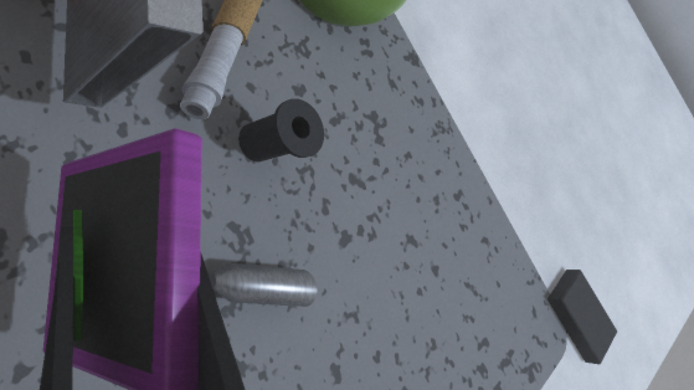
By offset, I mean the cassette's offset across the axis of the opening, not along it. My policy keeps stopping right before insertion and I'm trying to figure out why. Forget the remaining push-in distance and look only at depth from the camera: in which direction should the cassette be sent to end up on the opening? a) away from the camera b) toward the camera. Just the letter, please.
b
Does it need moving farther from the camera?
No.
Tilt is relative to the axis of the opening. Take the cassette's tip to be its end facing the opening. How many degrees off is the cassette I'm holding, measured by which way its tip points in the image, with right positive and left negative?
3.2°
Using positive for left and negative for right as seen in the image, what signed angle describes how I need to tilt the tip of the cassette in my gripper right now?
3.2°
